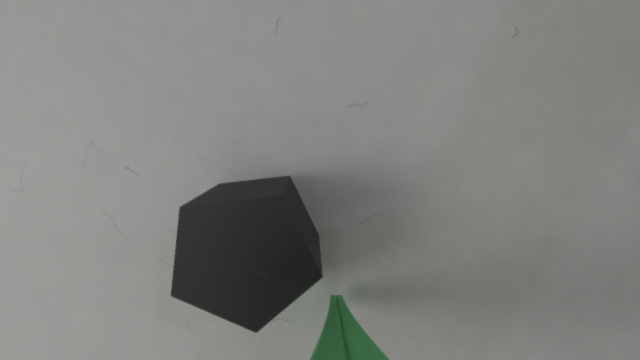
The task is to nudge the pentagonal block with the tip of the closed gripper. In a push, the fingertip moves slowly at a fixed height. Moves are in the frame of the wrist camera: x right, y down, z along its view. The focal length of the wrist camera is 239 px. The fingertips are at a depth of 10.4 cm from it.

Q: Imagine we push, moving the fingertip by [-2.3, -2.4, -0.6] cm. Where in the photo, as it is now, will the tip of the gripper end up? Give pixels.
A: [281, 252]

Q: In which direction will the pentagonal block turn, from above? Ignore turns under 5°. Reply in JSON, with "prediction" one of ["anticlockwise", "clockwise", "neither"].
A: {"prediction": "neither"}
